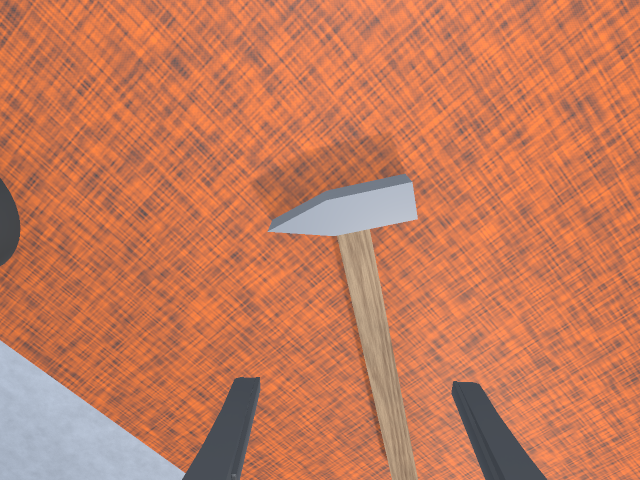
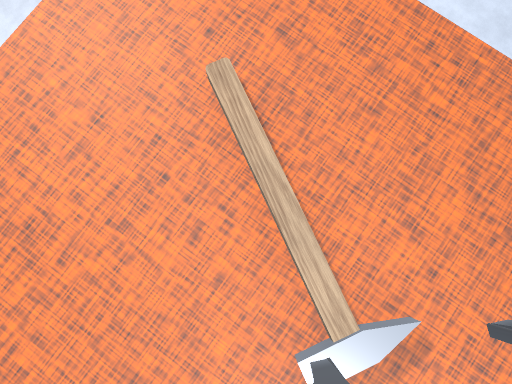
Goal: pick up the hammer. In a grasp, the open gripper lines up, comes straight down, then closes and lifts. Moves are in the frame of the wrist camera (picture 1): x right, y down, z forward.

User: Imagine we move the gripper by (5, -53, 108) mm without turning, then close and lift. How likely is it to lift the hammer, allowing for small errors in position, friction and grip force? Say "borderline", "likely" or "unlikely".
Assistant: borderline
